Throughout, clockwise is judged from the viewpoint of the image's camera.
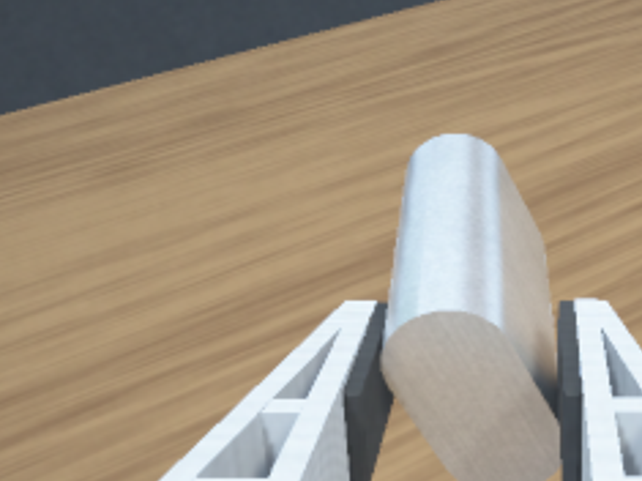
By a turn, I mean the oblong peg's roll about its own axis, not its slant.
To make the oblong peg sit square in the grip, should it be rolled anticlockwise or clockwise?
Clockwise
